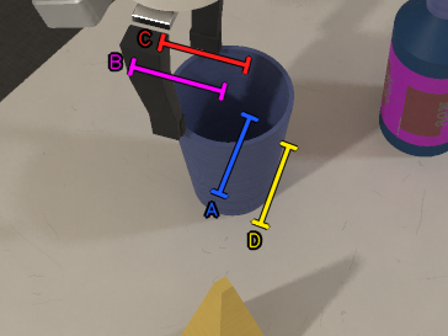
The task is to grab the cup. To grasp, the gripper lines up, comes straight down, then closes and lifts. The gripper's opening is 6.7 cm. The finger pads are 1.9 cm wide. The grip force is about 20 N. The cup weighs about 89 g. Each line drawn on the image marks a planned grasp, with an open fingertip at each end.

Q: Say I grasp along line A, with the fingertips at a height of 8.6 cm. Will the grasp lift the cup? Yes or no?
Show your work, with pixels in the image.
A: Open fingertips: [219, 193] and [249, 117]
Way in: clear.
The fingers overlap it by 2.4 cm from their tips.
Width at the pads: 1.1 cm
Once gripped, the pads press on it about 10° from head-on.
Weight: about 89 g
Center of mass: [232, 142], 4.0 cm horizontally from the middle of where it's gripped
The pads can hold that.
Answer: Yes
